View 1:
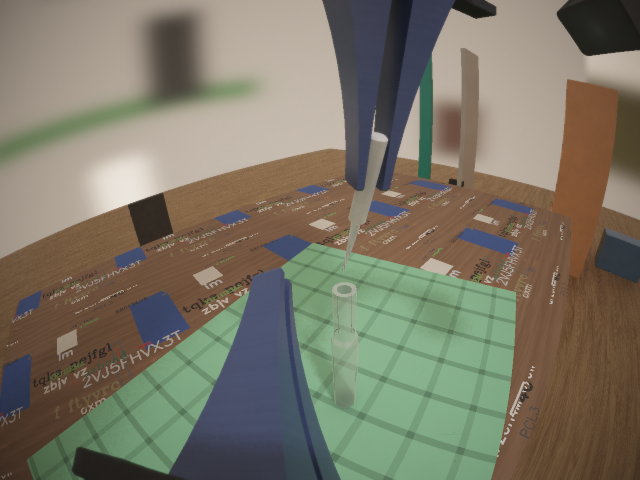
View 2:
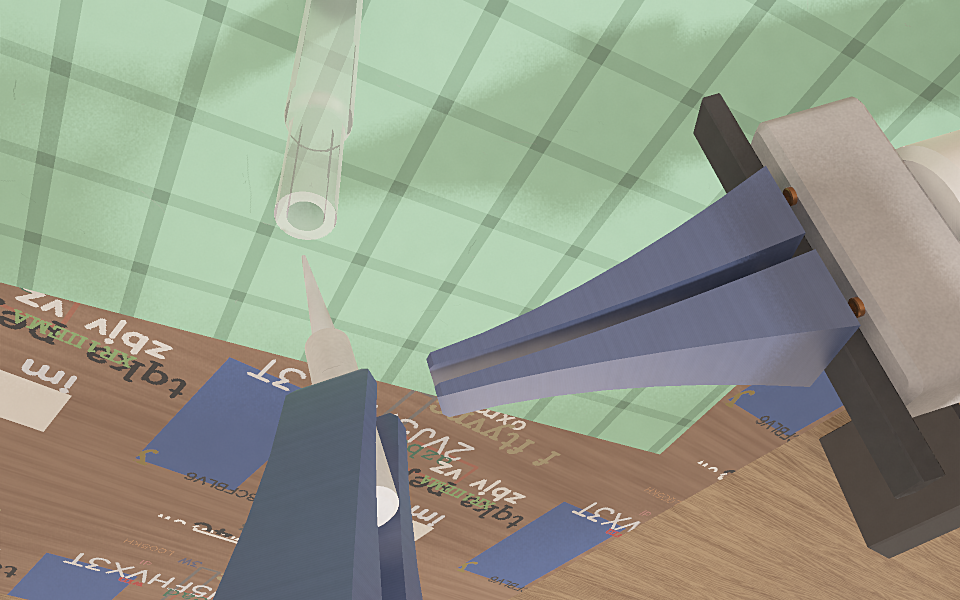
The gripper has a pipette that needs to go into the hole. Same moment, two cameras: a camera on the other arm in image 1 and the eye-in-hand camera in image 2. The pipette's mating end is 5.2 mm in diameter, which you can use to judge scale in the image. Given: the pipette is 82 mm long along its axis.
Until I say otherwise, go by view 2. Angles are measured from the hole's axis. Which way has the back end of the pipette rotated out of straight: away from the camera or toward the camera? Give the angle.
Toward the camera, 15°

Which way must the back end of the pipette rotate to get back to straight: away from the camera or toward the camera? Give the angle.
Away from the camera, 15°

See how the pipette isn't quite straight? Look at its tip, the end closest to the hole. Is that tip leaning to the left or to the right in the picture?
Left

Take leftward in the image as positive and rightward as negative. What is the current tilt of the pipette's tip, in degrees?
10°

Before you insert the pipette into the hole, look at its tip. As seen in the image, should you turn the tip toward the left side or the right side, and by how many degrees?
The right side, 10 degrees

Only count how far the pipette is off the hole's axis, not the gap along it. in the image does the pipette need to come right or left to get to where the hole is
left

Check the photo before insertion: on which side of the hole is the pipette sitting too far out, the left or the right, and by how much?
The right, 0.8 mm
